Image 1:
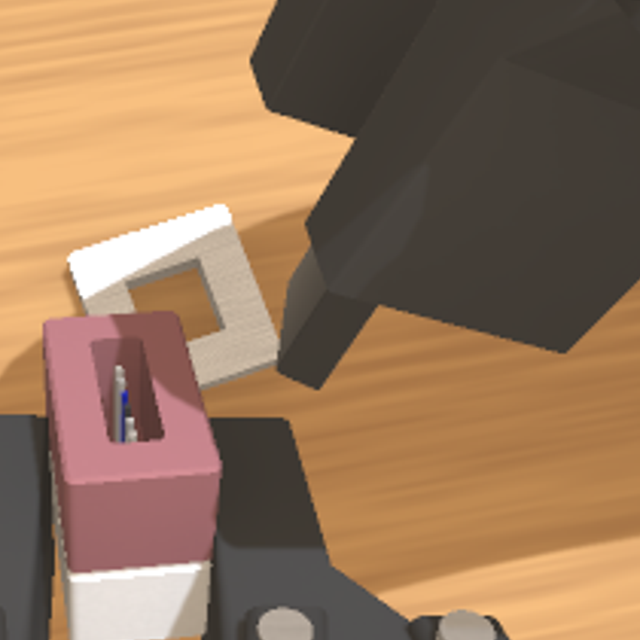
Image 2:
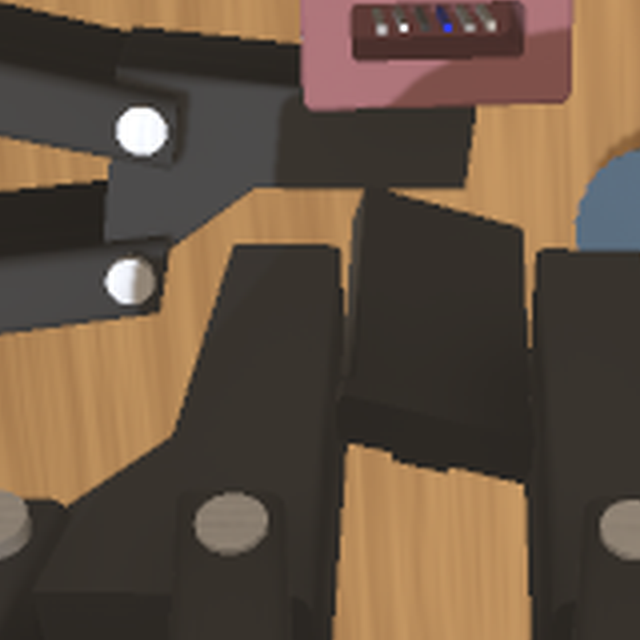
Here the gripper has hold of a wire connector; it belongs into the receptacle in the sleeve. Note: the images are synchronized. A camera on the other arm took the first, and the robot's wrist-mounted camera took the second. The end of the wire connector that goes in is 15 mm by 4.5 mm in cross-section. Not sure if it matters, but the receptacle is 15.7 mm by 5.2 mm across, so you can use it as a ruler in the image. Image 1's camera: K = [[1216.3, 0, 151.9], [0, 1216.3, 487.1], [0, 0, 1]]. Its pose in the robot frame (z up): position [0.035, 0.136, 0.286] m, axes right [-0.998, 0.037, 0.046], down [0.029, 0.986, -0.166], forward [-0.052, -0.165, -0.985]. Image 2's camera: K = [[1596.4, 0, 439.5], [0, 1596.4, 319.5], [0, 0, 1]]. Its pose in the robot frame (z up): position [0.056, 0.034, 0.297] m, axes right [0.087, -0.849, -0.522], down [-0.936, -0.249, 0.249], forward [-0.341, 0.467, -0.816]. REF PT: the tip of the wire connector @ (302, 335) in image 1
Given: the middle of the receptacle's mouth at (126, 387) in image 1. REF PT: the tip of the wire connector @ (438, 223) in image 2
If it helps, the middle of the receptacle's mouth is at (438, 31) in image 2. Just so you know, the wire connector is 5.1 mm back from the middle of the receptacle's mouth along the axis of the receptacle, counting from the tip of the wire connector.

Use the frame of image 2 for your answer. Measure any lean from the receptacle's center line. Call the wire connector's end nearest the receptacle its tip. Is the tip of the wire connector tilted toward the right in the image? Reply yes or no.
yes
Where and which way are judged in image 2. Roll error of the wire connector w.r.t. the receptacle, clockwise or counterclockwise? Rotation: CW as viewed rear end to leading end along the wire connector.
Clockwise
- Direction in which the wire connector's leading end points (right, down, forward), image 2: [0.01, -0.67, 0.74]
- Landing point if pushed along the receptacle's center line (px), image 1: (296, 378)
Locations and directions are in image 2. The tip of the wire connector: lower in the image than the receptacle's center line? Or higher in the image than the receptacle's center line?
Lower
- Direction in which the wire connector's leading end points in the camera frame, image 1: [-0.39, 0.64, 0.66]
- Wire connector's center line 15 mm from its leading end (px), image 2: (436, 335)
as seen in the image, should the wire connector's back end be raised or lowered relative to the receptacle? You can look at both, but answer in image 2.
it should be raised.
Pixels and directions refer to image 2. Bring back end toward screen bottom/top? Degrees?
Toward screen top, 21°
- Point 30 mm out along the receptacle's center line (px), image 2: (475, 109)
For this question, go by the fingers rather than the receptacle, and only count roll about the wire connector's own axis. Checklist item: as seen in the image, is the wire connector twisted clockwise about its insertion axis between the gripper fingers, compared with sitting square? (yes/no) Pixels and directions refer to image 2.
Yes
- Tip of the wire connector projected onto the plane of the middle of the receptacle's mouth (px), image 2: (433, 206)
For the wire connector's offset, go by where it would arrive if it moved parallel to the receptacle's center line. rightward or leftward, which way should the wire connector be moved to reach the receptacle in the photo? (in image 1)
leftward
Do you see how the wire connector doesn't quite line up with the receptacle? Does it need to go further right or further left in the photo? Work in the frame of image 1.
It needs to go further left.
